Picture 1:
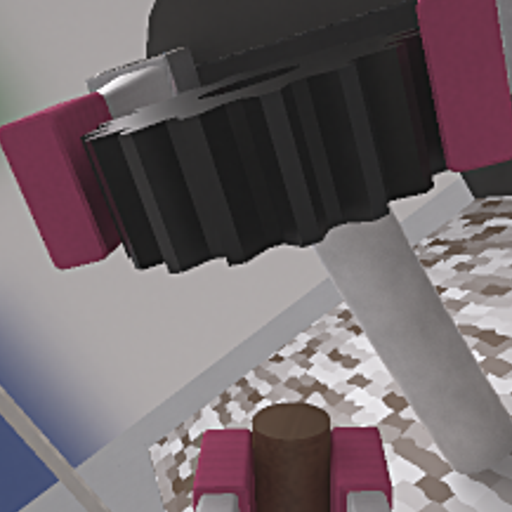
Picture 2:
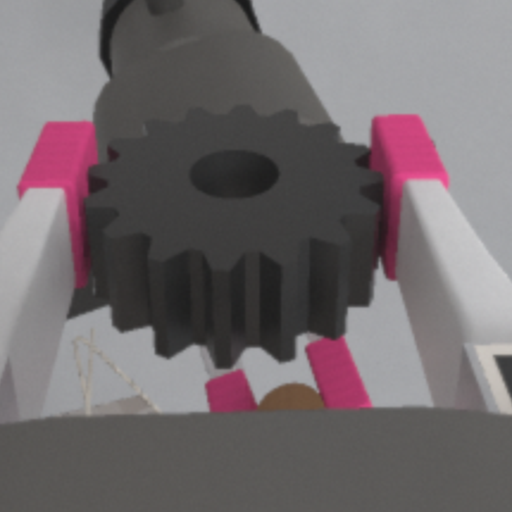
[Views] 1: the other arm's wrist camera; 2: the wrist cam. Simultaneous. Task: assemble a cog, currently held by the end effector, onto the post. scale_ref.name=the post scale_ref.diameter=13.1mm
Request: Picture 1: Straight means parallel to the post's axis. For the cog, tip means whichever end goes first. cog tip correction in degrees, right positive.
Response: -15
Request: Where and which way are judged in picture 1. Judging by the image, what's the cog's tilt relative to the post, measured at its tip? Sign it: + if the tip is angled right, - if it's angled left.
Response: 15°
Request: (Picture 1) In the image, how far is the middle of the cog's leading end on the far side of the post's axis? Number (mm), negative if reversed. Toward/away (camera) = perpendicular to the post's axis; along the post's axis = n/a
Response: -2.1
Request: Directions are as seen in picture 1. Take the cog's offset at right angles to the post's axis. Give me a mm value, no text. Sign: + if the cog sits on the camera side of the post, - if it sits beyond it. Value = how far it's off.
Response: 2.1
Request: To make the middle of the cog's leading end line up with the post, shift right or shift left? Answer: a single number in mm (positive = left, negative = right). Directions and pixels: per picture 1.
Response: -0.3
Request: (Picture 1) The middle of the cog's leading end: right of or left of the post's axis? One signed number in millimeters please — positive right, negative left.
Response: -0.3
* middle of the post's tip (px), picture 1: [291, 420]
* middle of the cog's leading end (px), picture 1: [285, 205]
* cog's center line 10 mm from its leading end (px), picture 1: [264, 135]
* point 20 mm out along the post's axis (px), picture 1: [289, 306]
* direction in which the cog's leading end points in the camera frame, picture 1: [0.28, 0.86, 0.44]
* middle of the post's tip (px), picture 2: [289, 412]
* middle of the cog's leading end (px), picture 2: [235, 260]
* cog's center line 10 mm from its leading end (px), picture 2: [234, 210]
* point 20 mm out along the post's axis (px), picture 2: [261, 337]
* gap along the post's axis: 36.0 mm
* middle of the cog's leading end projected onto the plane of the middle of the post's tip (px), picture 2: [288, 402]
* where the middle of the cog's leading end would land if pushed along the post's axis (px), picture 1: [289, 426]
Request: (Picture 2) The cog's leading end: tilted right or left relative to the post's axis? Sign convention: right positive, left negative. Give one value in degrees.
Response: -15
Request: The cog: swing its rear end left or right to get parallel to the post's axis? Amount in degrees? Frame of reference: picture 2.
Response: left, 15 degrees
